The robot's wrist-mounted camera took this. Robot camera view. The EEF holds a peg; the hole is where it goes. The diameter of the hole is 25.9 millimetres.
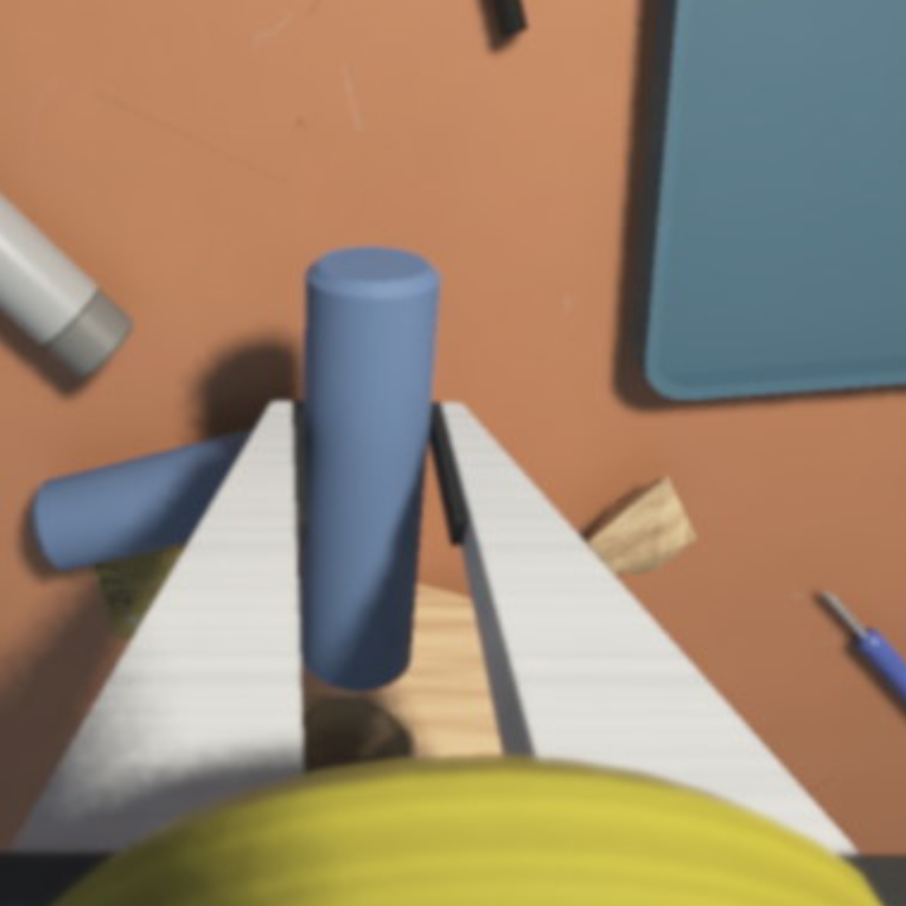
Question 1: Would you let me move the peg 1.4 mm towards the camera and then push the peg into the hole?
Yes. It's already straight, so go ahead.
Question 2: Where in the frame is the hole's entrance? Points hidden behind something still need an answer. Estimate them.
[350, 741]
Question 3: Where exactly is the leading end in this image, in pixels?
[355, 658]
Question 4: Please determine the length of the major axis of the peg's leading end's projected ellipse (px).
91 px
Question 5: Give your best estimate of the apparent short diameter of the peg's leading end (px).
62 px
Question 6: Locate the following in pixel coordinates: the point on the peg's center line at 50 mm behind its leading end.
[365, 444]
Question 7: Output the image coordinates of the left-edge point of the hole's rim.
[290, 734]
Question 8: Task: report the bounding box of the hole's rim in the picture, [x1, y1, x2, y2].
[290, 695, 412, 792]
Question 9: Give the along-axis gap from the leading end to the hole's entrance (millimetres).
22.0 mm
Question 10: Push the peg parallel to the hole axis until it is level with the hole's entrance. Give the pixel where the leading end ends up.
[350, 735]
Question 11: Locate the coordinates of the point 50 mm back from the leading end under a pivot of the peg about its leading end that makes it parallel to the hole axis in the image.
[369, 448]
